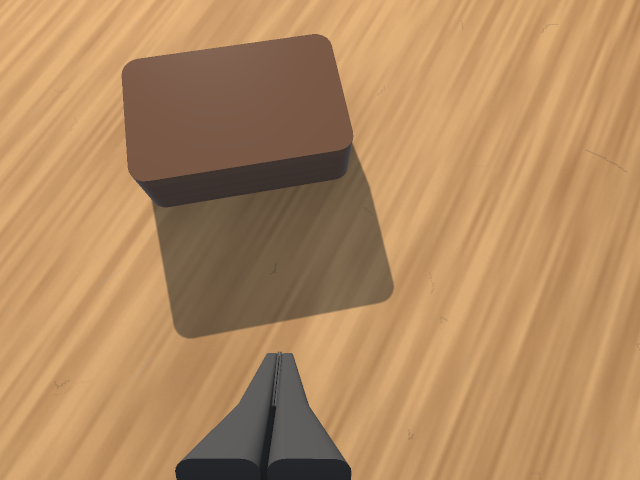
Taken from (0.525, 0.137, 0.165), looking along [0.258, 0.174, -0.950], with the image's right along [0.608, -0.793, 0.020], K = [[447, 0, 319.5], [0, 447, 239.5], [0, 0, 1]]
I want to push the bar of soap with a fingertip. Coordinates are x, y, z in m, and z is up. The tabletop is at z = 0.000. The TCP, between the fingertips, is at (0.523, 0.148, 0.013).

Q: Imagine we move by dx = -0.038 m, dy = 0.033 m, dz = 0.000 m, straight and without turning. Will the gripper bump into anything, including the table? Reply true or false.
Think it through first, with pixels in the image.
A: Path of the gripper's tip: (280, 368) to (124, 401)
Height above the table: 0.013 m to 0.013 m
Nothing is in the way.
Answer: false
